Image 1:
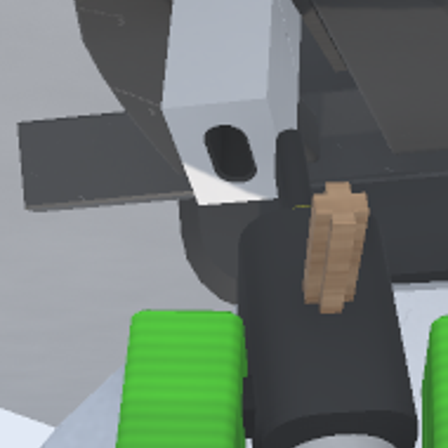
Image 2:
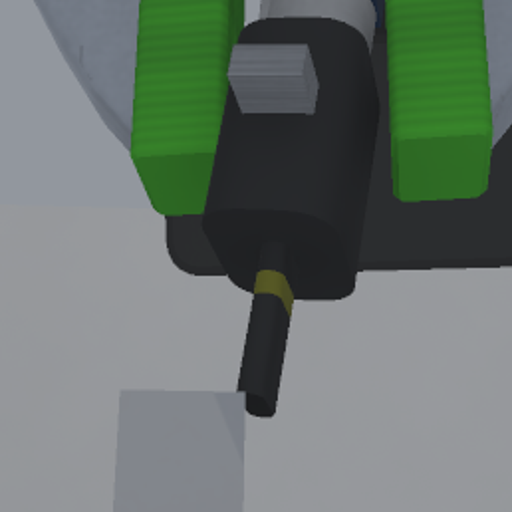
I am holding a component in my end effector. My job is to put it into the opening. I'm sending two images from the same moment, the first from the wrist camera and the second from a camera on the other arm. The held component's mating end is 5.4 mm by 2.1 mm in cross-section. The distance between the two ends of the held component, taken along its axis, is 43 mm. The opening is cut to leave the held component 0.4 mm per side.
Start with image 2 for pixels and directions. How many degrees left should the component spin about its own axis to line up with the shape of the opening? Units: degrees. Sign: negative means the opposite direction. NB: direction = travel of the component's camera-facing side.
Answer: -14
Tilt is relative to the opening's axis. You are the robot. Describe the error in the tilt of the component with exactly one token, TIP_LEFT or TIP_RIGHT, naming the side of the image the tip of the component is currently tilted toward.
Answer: TIP_LEFT
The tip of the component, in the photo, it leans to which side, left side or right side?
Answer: left
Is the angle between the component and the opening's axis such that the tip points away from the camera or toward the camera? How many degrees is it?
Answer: 0 deg
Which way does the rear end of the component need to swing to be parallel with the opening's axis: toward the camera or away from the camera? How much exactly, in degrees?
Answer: 0 deg
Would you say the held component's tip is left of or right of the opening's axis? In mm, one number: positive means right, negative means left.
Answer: 4.9
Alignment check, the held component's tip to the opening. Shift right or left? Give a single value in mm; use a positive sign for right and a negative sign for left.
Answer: -4.9
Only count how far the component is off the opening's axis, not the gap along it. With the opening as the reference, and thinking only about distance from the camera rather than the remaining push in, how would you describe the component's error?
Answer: Further from the camera than the target
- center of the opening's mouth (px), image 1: [230, 154]
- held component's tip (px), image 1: [288, 152]
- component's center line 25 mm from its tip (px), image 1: [330, 431]
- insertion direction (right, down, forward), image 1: [0.02, -0.89, 0.46]
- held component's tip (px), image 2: [255, 405]
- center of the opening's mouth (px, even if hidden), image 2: [185, 417]
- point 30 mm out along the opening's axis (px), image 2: [198, 56]
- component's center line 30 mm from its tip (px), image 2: [315, 54]
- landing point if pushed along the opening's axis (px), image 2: [255, 424]
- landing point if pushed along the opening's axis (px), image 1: [288, 139]
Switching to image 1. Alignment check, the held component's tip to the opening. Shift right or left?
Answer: left
